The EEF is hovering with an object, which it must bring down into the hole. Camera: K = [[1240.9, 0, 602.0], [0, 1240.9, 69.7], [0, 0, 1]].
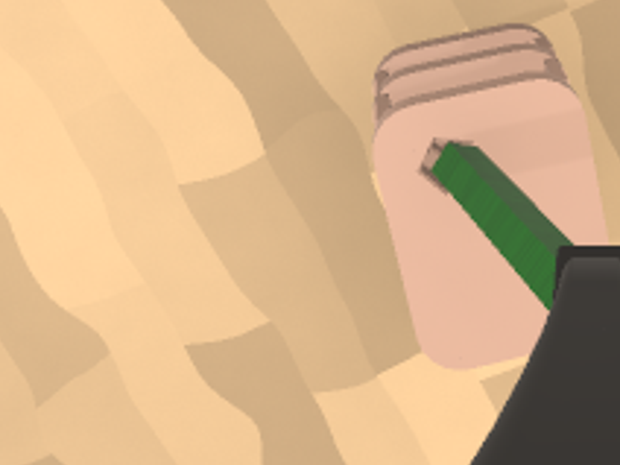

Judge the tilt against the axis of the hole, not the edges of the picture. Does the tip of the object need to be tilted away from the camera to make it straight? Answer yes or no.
yes
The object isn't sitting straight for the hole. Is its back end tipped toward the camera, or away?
Away
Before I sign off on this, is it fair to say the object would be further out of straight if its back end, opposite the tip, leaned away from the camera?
Yes
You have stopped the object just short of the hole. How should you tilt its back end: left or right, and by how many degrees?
Left, 14.5°
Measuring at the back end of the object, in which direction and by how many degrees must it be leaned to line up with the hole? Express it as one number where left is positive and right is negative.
+14.5°
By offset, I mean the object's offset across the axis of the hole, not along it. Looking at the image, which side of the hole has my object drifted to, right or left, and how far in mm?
Right, 1.5 mm
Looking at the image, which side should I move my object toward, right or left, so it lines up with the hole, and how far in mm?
Left, 1.5 mm
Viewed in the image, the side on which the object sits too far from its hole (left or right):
Right
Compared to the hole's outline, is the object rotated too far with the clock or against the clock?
with
